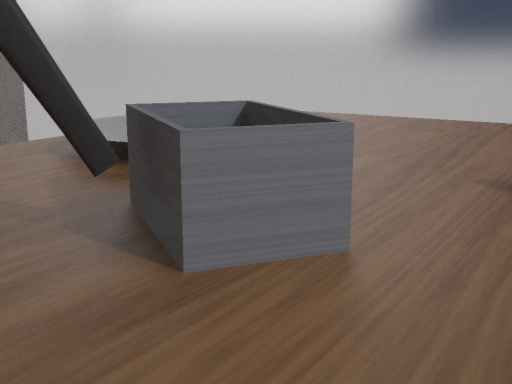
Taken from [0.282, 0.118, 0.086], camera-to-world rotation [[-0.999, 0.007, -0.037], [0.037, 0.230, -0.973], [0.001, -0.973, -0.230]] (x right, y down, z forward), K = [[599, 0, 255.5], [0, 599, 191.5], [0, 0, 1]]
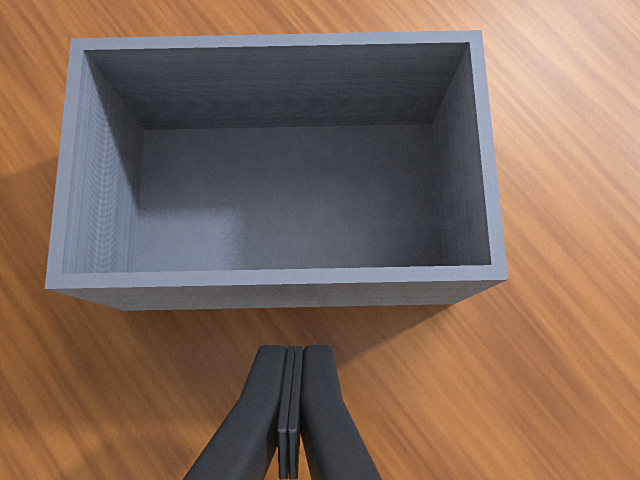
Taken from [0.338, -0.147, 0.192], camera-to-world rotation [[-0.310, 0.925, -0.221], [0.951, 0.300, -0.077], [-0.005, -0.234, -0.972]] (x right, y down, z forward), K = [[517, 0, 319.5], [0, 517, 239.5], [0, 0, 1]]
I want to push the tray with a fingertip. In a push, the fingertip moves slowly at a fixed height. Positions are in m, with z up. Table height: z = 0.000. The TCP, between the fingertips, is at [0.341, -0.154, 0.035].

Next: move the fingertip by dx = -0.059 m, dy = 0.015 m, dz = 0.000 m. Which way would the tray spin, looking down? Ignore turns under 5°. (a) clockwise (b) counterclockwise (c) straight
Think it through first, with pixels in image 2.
The push goes from [295, 365] to [399, 199].
In image 2, it goes mostly up.
The center of mass is at [285, 191]. Projected to the push's height, it's at [282, 178].
The push's line passes right of the center of mass.
Pushing up, right of the center of mass, turns it counterclockwise.
Answer: b
